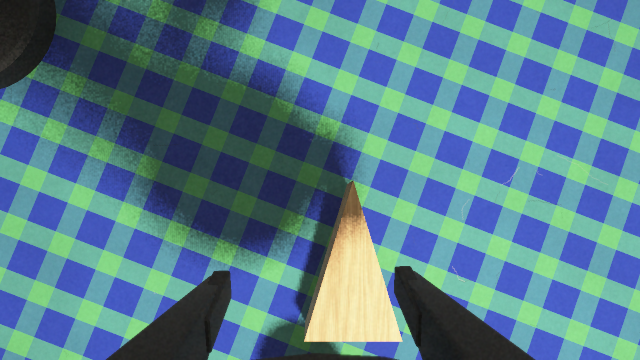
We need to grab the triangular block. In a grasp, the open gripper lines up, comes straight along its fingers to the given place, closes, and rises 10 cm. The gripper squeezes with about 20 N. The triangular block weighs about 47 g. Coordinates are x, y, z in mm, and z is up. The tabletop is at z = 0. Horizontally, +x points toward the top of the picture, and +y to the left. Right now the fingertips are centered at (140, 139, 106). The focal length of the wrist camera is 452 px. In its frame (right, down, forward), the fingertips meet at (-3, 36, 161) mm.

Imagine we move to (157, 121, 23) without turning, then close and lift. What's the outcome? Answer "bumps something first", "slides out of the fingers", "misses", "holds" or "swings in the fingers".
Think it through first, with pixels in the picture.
Open fingertips: (292, 225) and (399, 223)
Their height above the table: 23 mm
Way in: clear.
The fingers overlap it by 19 mm from their tips.
Width at the pads: 18 mm
Once gripped, the pads press on it about 20° from head-on.
Weight: about 47 g
Center of mass: (349, 280)
The pads can hold that.
Answer: holds
